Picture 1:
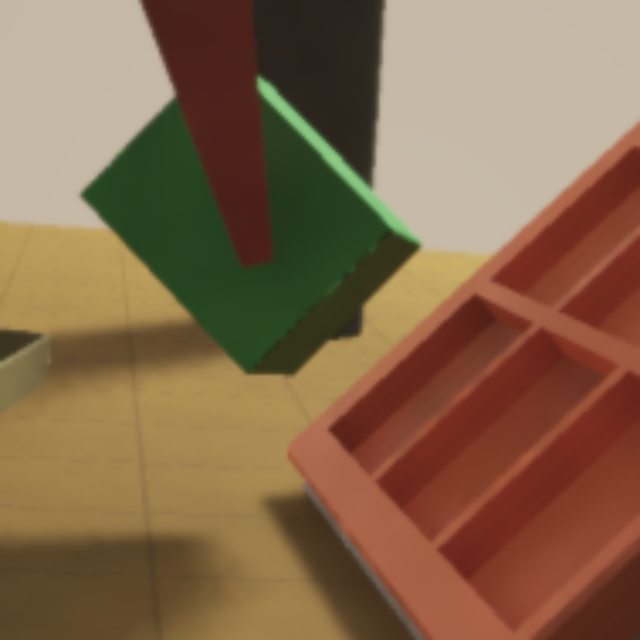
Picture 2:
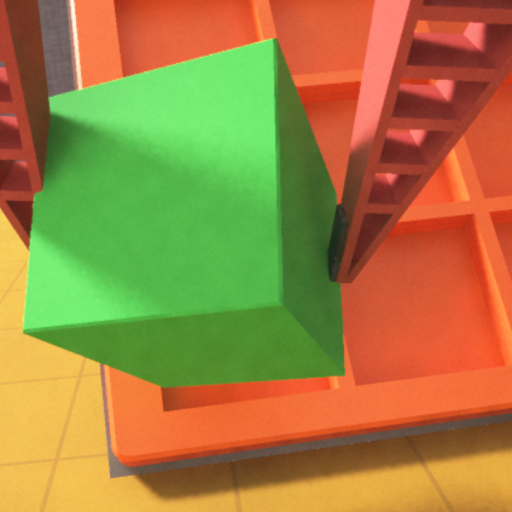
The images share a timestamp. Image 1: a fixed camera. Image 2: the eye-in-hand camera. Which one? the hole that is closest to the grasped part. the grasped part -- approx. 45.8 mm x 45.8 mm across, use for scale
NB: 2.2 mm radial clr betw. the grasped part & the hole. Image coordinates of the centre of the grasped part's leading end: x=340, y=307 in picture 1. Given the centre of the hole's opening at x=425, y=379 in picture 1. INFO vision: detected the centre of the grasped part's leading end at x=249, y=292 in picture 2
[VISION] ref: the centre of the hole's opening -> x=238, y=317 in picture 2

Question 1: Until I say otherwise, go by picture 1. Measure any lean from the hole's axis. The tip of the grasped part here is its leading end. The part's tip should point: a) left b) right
a
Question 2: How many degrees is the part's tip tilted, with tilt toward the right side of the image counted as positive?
2°
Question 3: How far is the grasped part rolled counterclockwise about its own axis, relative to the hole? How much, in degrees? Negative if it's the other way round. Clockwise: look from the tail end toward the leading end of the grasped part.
-9
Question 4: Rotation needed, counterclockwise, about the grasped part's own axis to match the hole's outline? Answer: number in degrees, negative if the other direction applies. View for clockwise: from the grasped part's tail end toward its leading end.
+9
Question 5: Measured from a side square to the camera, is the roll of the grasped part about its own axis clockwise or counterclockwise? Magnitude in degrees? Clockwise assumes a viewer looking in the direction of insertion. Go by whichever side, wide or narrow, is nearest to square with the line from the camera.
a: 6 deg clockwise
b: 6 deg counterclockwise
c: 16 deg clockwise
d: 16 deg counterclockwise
a
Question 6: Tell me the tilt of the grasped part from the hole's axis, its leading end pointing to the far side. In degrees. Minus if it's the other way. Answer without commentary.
-23
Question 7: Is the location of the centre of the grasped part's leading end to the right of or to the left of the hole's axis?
left
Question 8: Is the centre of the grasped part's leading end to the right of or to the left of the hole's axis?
left
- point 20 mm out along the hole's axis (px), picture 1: x=371, y=317
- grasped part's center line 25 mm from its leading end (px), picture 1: x=267, y=231
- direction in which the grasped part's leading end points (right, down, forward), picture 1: [0.68, 0.71, -0.16]
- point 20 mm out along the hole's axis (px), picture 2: x=244, y=289
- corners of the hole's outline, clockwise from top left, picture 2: x=143, y=250, x=305, y=232, x=339, y=388, x=163, y=412
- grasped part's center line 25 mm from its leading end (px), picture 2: x=213, y=256
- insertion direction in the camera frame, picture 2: [-0.04, 0.32, 0.95]
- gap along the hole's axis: 27 mm
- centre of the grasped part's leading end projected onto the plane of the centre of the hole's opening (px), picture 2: x=240, y=329
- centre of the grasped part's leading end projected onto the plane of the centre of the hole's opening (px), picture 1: x=413, y=390
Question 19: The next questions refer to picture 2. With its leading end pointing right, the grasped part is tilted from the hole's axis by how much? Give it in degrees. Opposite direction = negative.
+22
